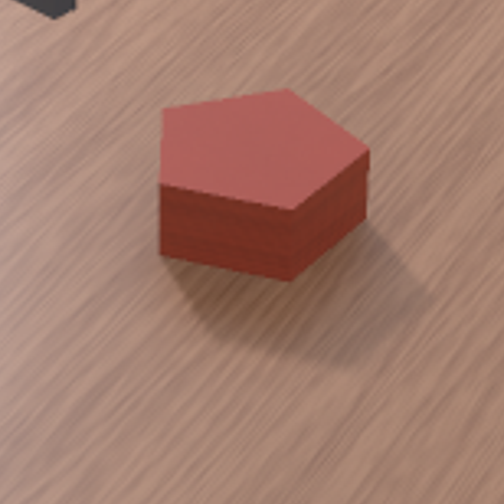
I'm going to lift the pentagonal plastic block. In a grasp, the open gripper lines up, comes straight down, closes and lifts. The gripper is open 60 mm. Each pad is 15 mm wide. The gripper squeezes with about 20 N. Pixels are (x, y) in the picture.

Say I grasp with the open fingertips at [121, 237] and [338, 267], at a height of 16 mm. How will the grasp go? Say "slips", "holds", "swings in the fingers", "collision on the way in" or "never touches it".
never touches it
